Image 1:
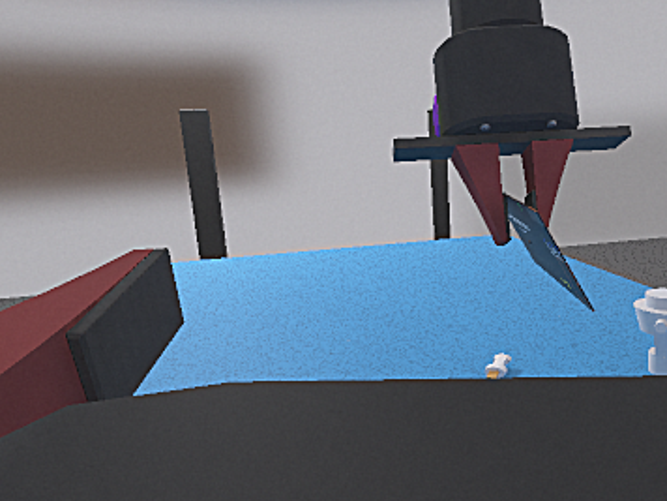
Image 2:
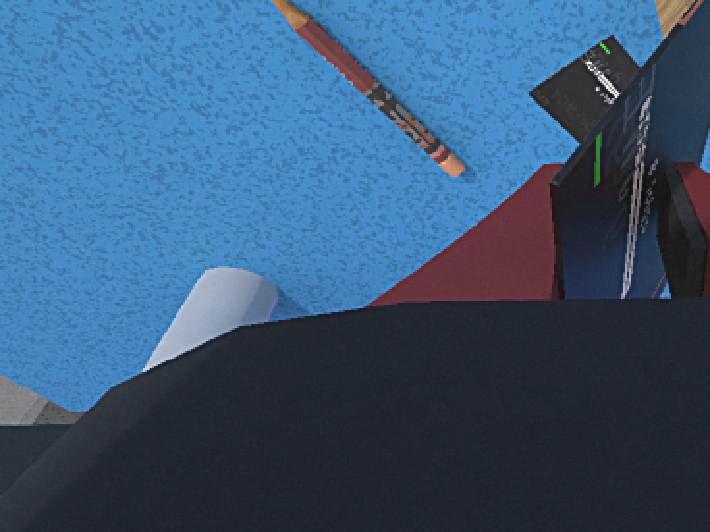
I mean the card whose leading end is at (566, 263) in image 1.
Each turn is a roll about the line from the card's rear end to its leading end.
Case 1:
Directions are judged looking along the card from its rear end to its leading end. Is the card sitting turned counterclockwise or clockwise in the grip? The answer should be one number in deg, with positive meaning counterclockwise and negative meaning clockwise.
-30
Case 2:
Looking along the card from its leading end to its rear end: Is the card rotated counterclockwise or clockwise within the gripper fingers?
counterclockwise
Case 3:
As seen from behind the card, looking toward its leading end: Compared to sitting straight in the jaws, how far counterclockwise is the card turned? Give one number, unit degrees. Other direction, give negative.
-30
